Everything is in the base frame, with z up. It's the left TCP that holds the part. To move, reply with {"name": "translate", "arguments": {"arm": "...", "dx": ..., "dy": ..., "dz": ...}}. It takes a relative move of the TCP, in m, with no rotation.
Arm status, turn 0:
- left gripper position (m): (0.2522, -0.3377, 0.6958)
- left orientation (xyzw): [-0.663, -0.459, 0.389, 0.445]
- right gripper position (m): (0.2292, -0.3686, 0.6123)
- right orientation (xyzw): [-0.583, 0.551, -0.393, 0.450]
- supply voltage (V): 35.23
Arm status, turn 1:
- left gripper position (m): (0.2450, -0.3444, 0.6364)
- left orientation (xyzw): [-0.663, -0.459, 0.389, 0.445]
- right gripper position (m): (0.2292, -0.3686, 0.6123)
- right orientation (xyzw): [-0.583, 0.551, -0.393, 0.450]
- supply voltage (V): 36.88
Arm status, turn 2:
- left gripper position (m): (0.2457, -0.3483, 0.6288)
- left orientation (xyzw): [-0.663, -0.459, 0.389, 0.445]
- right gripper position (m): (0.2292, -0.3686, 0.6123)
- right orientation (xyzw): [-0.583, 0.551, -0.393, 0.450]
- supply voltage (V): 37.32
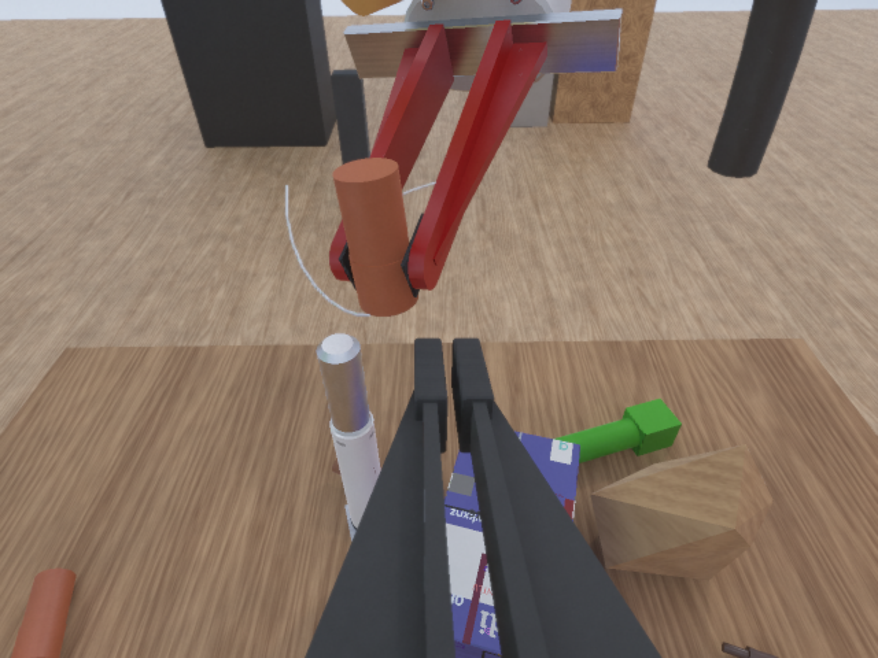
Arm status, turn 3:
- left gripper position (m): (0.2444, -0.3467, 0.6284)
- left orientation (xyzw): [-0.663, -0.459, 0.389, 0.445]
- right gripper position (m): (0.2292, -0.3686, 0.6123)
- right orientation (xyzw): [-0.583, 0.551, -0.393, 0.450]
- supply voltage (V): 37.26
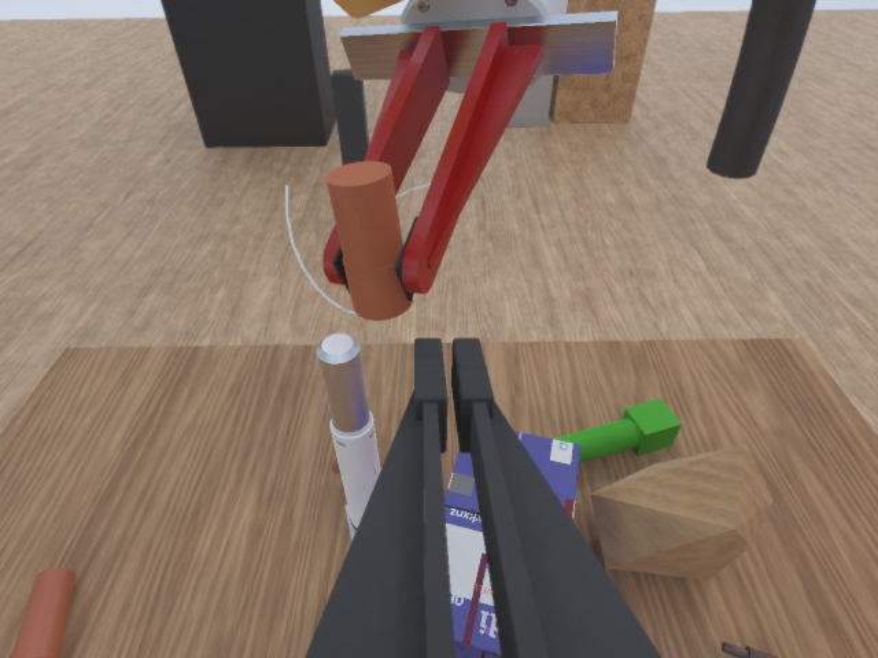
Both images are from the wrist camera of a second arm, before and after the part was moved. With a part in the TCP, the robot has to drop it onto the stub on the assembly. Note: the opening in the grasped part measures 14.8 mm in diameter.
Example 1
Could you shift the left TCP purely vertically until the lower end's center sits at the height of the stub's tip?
{"name": "translate", "arguments": {"arm": "left", "dx": 0.0000, "dy": 0.0000, "dz": -0.0124}}
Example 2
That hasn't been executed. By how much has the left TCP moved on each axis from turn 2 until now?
(-0.0013, 0.0016, -0.0004)
